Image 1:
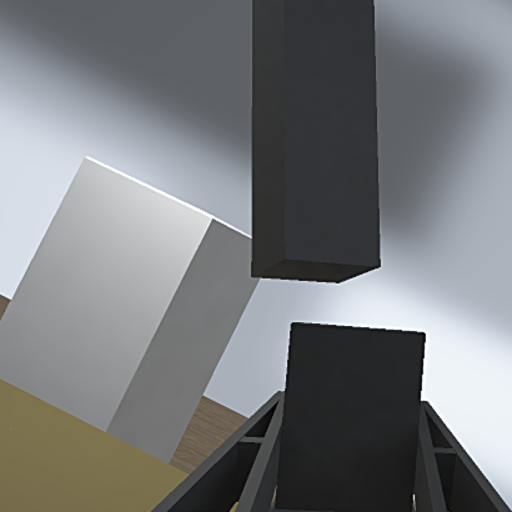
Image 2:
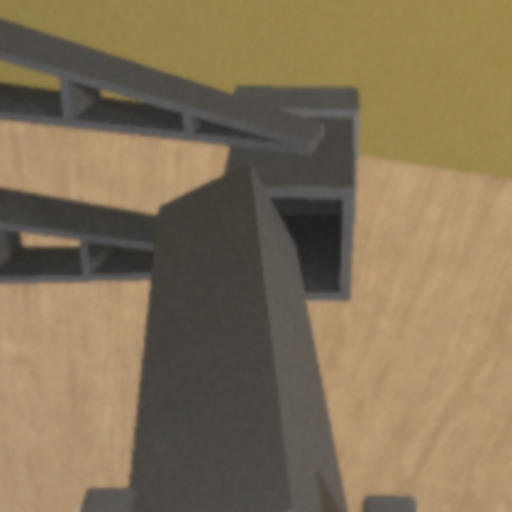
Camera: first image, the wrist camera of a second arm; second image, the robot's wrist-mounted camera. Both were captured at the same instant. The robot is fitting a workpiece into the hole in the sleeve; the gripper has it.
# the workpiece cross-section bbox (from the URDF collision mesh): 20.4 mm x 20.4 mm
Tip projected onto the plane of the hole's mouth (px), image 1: (310, 323)
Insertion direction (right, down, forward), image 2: [0.04, -0.53, 0.85]
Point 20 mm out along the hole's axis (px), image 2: (283, 295)
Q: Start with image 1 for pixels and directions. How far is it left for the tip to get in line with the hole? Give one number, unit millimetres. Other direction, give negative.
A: -10.6
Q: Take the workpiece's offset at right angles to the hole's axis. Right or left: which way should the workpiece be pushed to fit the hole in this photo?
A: It should be pushed to the right.
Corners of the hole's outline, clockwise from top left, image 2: (232, 196), (343, 198), (340, 292), (235, 290)
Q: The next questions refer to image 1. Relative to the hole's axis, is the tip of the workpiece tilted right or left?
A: Right
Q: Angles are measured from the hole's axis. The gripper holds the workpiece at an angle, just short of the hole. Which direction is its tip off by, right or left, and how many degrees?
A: Right, 6 degrees
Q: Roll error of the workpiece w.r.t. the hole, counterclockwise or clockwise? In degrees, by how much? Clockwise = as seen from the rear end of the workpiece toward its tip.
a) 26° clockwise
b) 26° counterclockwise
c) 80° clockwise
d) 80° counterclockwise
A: b
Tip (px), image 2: (227, 226)
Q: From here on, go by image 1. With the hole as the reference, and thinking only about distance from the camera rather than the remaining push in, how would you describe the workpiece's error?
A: Closer to the camera than the target
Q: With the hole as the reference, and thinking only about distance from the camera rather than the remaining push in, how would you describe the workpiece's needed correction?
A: Further from the camera
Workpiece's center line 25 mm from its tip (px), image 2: (230, 279)
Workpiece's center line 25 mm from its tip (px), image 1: (313, 158)
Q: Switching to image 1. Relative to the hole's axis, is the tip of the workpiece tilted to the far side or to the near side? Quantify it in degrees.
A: 7° to the near side
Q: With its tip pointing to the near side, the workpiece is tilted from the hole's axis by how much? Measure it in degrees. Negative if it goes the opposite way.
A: 7
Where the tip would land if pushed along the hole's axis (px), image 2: (232, 202)
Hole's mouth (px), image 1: (359, 326)
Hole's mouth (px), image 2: (287, 246)
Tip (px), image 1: (314, 272)
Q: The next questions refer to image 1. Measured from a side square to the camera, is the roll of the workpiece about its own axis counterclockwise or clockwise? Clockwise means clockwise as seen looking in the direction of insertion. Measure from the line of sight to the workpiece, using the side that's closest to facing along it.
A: Counterclockwise
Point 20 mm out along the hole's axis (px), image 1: (366, 239)
